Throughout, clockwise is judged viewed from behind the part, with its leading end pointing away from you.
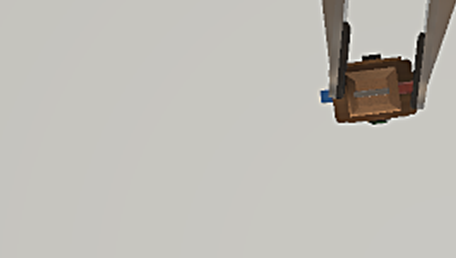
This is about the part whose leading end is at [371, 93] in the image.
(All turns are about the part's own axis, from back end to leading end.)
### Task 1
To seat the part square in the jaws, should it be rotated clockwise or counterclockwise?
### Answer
counterclockwise
